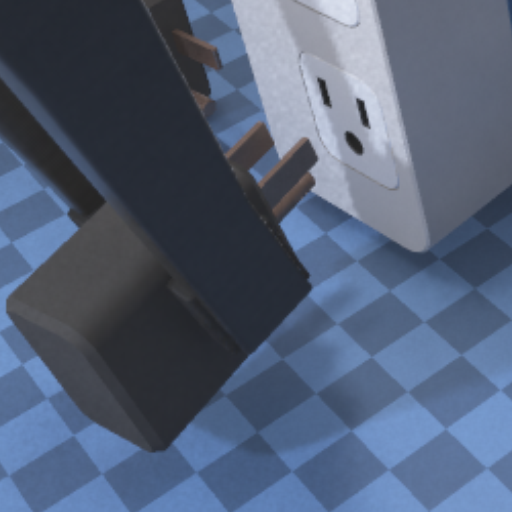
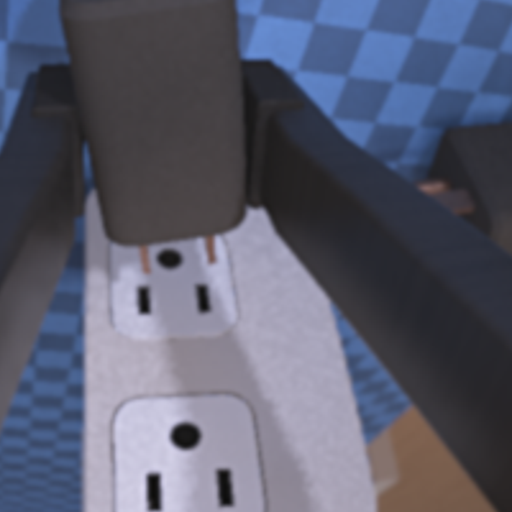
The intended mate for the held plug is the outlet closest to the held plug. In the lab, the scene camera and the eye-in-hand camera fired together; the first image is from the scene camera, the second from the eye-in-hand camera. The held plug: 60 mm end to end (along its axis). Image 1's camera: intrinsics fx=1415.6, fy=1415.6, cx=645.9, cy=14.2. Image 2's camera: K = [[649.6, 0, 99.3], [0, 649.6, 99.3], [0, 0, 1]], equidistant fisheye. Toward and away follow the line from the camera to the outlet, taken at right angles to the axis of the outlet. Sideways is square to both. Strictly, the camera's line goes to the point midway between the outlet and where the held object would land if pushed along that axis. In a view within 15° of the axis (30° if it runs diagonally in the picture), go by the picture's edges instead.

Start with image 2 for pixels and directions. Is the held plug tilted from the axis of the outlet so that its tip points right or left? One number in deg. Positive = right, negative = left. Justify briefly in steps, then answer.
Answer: Tip at (175, 241)
50 mm back along its center line: (146, 13)
If it were straight, that would be at (195, 31)
The difference has a component of 51.5 px left
At about 6.41 px/mm, that's 51.5 / 6.41 = 8.0 mm
Its rear end leans asin(8.0 / 50) = 9° that way, so its tip points right
Answer: 9

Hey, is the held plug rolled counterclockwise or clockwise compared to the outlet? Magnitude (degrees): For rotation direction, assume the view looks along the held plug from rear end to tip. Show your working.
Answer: Across its tip, its midline runs from (140, 246) to (209, 236)
Matched to the outlet, that would run from (140, 245) to (209, 236)
So it's rolled about 2° counterclockwise
Answer: 2 degrees counterclockwise

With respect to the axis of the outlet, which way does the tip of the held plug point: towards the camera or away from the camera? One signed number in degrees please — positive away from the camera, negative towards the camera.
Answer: -7

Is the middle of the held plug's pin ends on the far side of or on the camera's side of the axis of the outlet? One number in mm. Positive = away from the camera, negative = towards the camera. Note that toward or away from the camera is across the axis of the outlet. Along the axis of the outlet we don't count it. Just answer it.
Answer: -0.1
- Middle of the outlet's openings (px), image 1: (348, 121)
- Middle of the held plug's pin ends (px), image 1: (298, 156)
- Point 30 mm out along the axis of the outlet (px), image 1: (233, 200)
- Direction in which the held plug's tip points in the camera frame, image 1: [0.51, -0.62, 0.59]
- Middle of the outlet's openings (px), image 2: (171, 280)
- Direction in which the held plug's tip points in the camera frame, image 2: [0.16, 0.85, 0.51]
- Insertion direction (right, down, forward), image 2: [0.02, 0.78, 0.63]
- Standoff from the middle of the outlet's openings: 13.7 mm
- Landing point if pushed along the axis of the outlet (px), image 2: (170, 280)
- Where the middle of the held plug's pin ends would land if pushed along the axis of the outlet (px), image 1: (349, 122)
